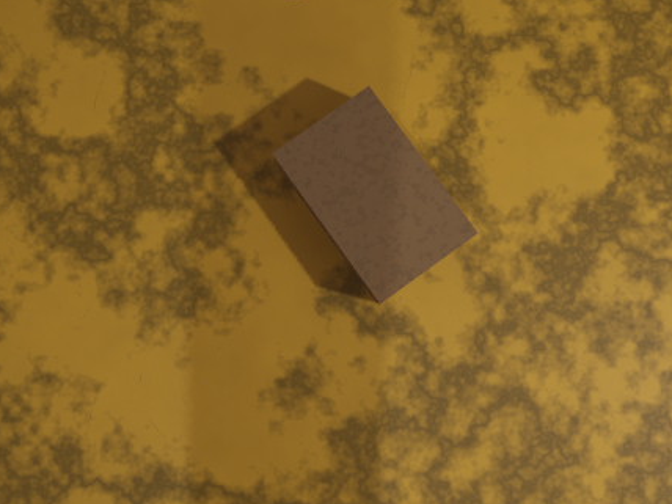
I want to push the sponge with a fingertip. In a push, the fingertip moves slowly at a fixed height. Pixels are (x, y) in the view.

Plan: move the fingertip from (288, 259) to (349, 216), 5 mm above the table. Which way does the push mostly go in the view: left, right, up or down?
right

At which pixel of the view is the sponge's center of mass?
(372, 197)

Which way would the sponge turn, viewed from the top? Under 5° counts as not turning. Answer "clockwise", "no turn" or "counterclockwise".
no turn
